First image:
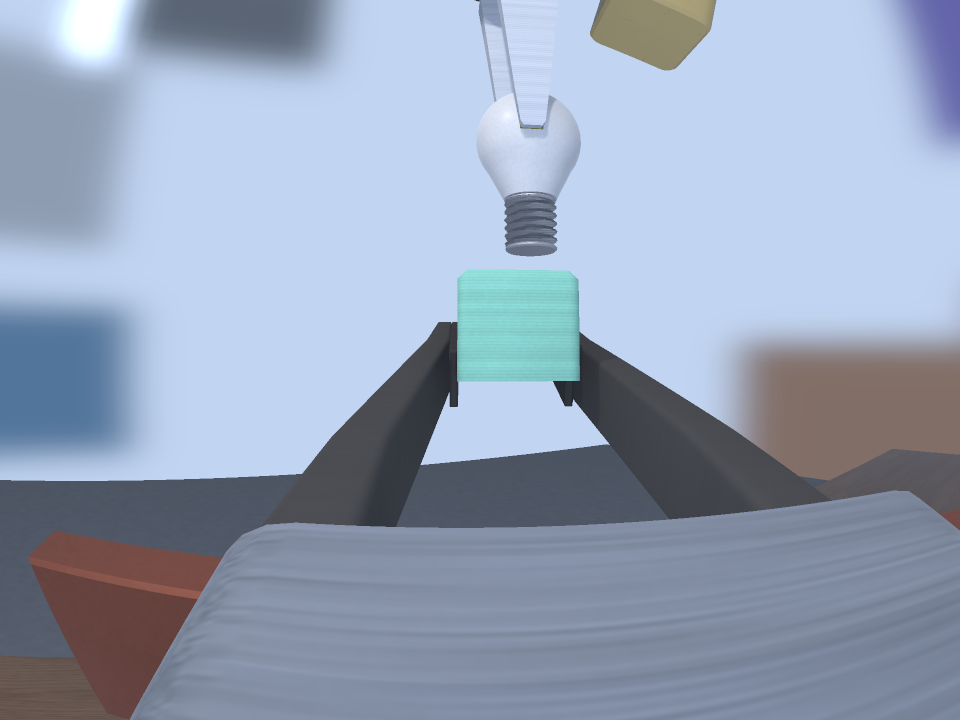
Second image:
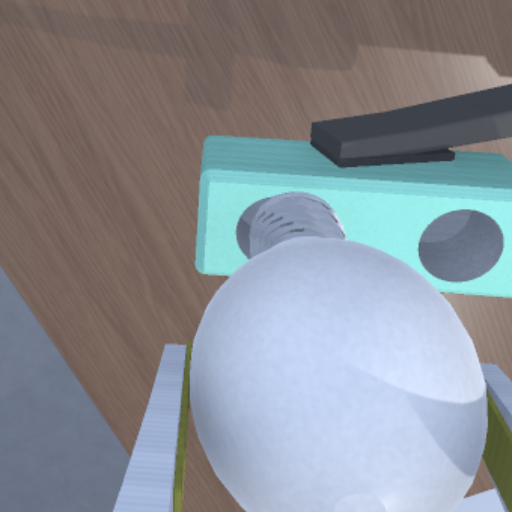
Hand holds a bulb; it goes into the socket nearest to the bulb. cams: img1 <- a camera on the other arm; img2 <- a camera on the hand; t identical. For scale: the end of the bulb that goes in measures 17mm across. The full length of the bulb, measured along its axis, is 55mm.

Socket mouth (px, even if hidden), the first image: (500, 303)
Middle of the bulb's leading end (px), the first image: (531, 251)
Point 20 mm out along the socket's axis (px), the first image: (500, 240)
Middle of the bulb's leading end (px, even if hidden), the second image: (294, 231)
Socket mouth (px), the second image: (276, 233)
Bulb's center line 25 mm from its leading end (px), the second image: (314, 316)
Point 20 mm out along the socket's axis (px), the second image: (285, 287)
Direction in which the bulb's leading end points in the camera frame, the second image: [0.07, -0.31, 0.95]
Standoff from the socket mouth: 17 mm
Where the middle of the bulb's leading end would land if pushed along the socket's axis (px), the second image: (285, 192)
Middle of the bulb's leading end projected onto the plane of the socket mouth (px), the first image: (531, 303)
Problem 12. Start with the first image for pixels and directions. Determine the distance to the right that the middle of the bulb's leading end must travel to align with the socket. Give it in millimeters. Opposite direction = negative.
-10
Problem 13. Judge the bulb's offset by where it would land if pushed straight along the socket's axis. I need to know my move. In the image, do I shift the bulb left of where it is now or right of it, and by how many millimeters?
Left of it, 10 mm
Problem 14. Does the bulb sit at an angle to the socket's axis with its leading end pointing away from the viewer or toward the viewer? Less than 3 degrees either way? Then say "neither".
neither
